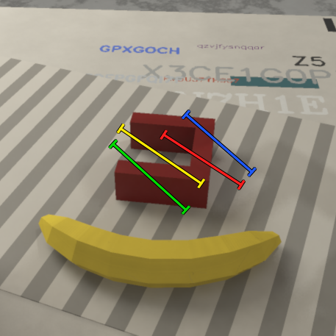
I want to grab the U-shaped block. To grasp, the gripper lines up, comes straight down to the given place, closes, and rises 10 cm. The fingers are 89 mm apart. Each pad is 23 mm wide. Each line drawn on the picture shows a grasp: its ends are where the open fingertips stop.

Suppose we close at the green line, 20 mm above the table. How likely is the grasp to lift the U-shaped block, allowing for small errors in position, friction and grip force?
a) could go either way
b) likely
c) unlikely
b
